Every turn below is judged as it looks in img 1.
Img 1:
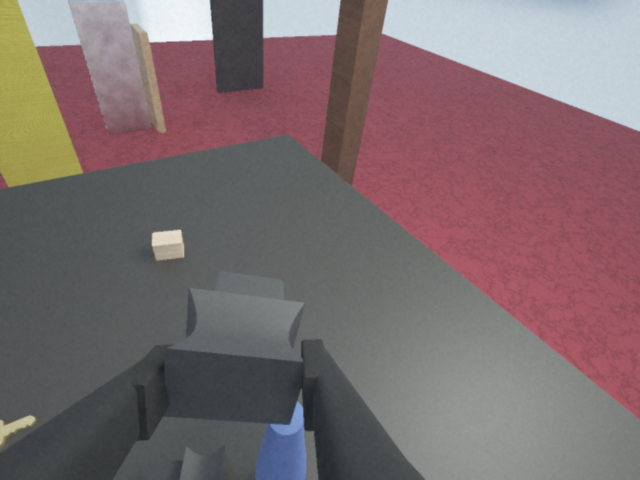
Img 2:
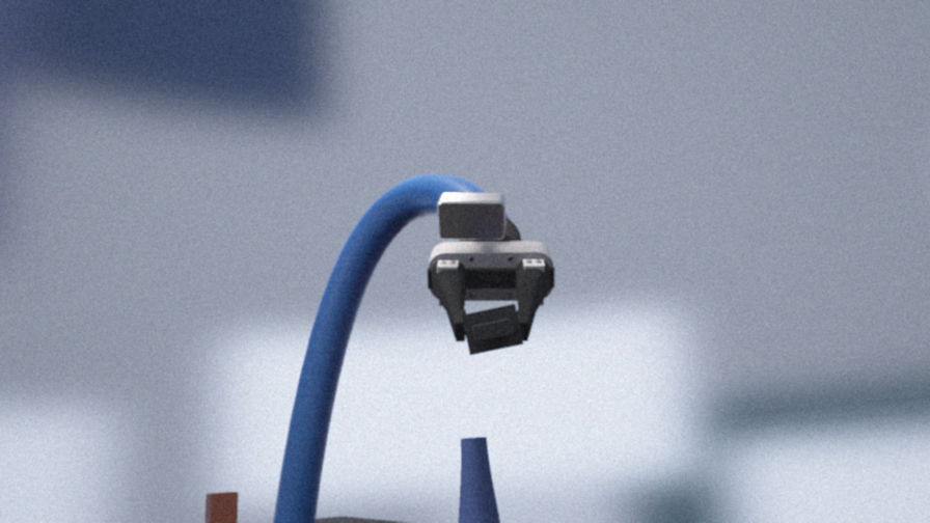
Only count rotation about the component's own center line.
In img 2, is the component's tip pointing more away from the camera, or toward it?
Toward
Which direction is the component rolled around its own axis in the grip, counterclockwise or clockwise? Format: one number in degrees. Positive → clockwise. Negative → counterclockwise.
11
